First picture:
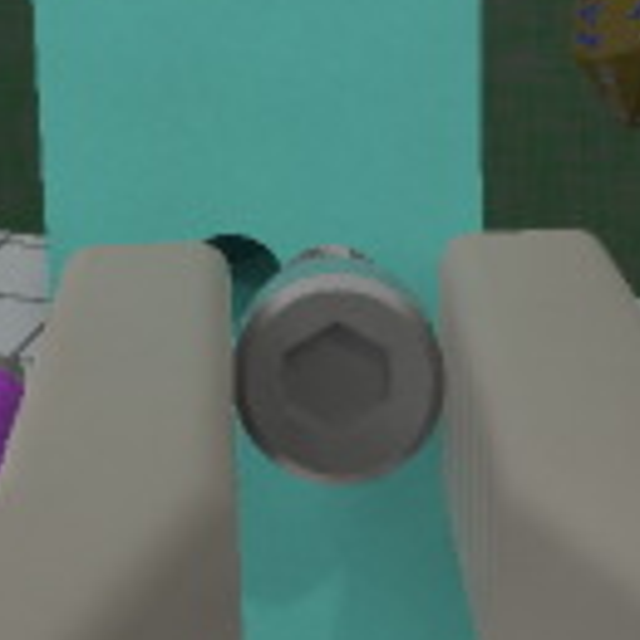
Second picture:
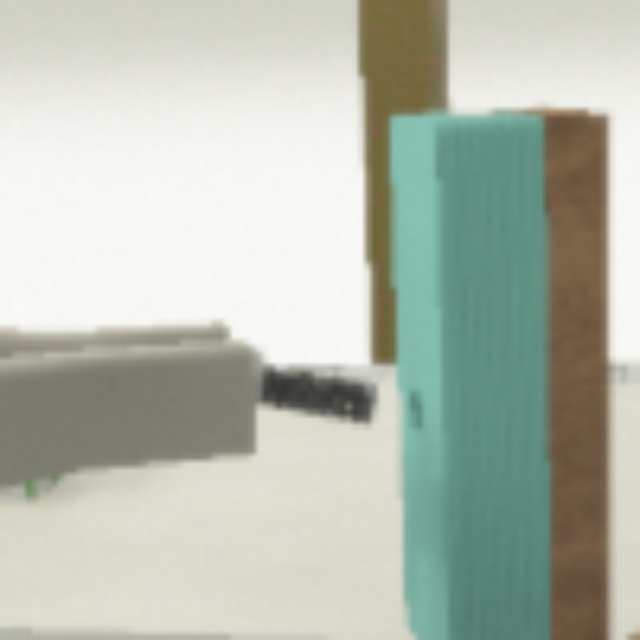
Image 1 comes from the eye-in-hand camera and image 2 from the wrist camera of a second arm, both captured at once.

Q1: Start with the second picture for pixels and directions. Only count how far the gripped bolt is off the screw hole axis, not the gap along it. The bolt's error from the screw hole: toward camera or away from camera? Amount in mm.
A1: Toward camera, 7.6 mm.

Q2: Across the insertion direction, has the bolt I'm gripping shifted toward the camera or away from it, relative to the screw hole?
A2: It has shifted toward the camera.

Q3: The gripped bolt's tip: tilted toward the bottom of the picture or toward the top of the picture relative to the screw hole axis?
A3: Down

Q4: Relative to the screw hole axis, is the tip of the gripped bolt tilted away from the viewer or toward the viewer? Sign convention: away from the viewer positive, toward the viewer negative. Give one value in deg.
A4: +1
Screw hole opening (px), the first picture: (230, 285)
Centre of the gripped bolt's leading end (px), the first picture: (332, 297)
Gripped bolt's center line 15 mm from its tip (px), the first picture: (335, 339)
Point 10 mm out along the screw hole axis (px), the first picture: (232, 342)
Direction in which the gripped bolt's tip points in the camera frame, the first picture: [0.06, 0.03, 1.00]
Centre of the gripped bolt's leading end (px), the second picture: (371, 404)
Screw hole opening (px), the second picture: (416, 409)
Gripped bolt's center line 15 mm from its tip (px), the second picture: (286, 389)
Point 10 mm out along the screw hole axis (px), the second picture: (360, 413)
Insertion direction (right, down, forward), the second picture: [0.97, -0.08, 0.21]
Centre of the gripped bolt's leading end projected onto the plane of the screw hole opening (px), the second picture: (425, 400)
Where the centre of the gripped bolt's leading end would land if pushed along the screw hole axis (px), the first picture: (324, 246)

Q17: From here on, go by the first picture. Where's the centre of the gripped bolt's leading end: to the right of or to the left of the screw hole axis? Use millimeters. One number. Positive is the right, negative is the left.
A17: +7.3

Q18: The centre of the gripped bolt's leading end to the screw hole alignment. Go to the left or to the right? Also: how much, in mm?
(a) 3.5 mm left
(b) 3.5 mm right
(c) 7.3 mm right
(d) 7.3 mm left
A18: d
